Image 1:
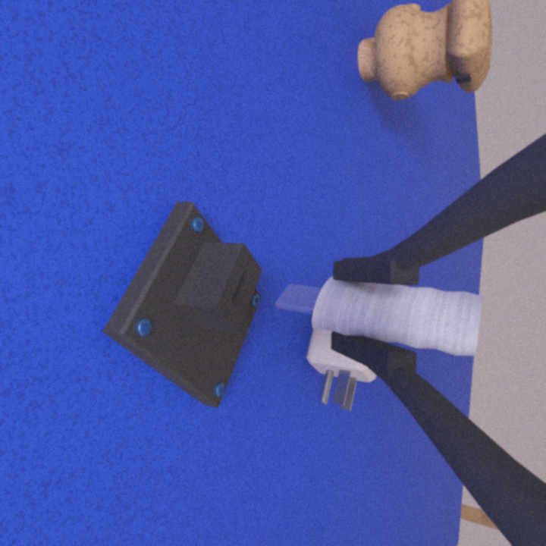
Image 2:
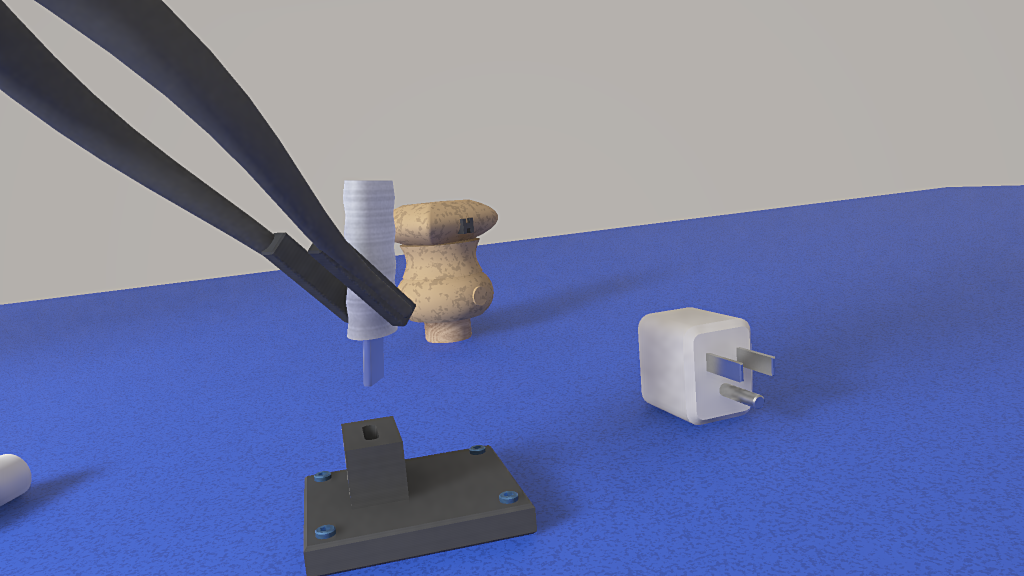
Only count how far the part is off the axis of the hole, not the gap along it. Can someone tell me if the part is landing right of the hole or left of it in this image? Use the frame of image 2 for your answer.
It's landing right of it.
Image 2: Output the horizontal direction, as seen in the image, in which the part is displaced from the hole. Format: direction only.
right
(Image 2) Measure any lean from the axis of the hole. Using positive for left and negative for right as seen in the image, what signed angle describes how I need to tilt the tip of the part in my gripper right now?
-5°
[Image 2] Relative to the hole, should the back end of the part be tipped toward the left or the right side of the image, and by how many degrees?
Toward the left side, 5 degrees
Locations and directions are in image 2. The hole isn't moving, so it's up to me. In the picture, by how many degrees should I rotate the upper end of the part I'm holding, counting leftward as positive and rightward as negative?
5°
